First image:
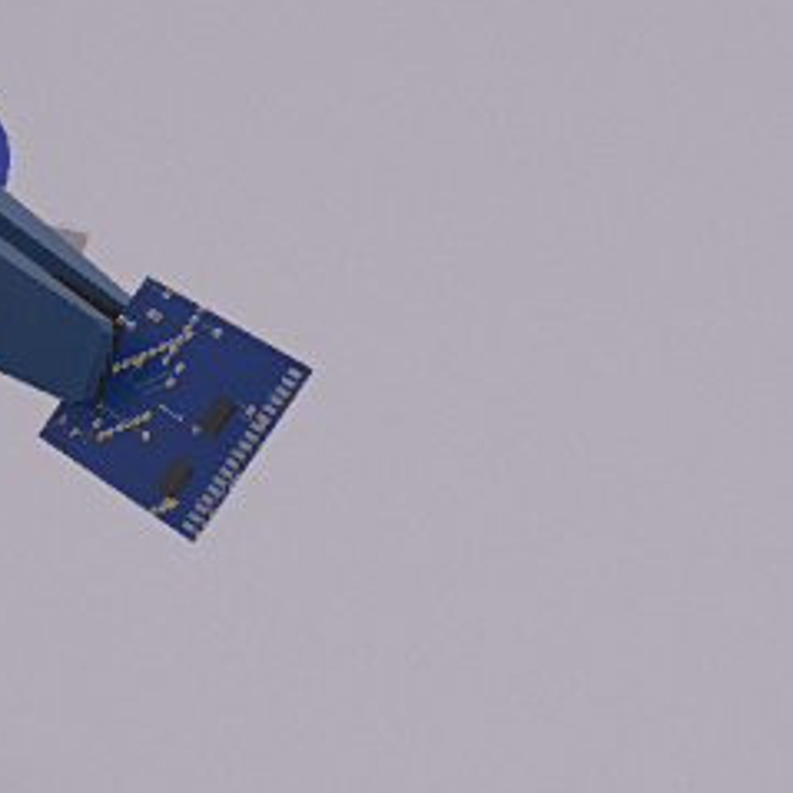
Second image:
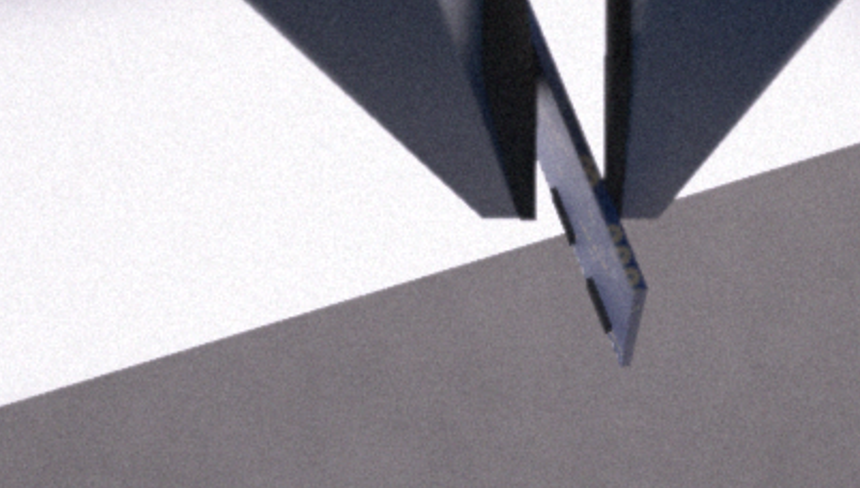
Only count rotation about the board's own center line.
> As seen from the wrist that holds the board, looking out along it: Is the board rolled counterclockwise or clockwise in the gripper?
Counterclockwise
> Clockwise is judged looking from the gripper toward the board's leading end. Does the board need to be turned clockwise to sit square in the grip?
Yes
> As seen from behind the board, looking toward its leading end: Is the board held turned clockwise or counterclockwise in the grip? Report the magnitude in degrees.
22° counterclockwise
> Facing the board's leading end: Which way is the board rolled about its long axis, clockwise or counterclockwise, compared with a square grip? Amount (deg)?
22° clockwise
